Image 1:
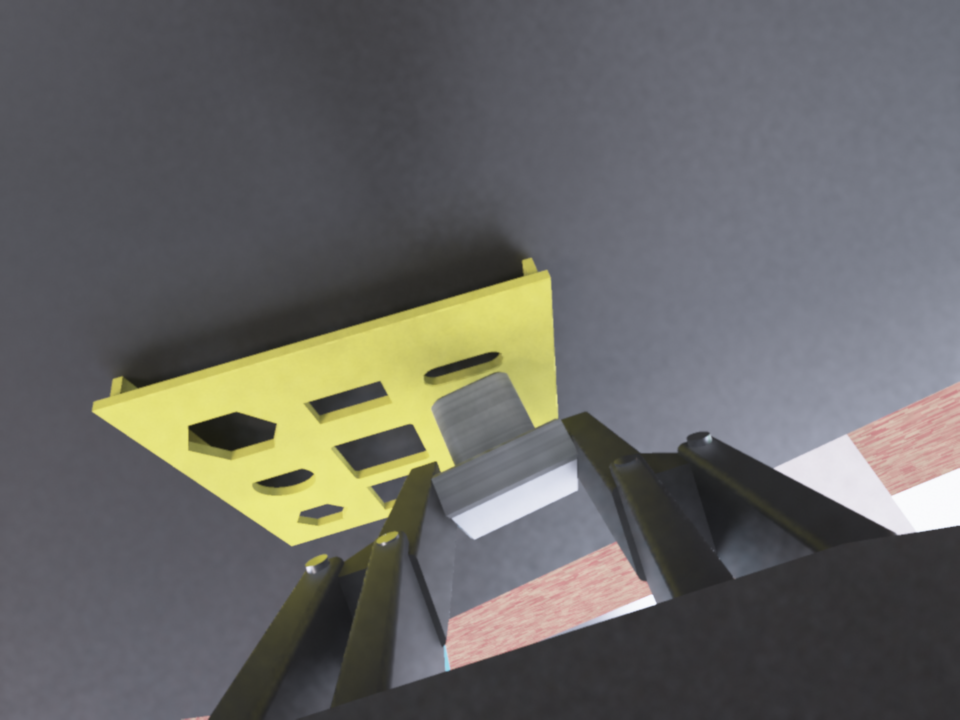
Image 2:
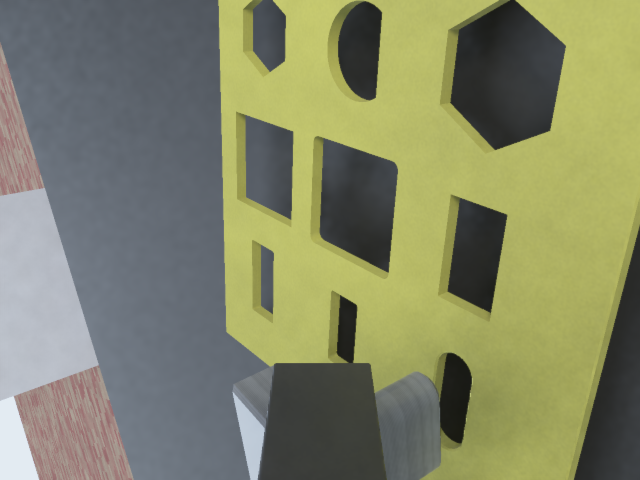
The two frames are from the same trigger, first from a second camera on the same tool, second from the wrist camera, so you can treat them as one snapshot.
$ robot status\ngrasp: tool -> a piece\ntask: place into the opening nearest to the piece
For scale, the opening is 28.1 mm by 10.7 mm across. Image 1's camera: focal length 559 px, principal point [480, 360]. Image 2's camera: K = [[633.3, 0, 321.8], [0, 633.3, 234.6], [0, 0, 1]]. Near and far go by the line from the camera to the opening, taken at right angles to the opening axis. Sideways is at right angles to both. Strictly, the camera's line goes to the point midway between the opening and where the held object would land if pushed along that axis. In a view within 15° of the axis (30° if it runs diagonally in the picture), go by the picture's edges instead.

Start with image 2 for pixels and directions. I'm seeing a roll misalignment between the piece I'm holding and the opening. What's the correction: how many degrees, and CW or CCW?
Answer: 3.5° CW

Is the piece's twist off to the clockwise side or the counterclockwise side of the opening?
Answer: counterclockwise

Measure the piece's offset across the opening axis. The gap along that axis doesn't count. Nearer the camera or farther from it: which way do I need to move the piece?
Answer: Farther from it.

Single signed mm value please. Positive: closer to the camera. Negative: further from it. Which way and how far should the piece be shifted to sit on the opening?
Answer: -1.0

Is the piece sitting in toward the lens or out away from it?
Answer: in

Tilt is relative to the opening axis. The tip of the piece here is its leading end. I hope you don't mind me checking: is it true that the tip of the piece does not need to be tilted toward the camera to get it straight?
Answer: Yes

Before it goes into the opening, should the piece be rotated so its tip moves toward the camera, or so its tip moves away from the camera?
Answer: It should be rotated so its tip moves away from the camera.

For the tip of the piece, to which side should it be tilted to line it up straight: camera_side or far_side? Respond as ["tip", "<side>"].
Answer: ["tip", "far_side"]

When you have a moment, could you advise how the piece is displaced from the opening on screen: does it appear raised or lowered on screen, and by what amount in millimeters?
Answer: Lowered, 0.8 mm

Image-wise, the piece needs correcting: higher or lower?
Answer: Higher
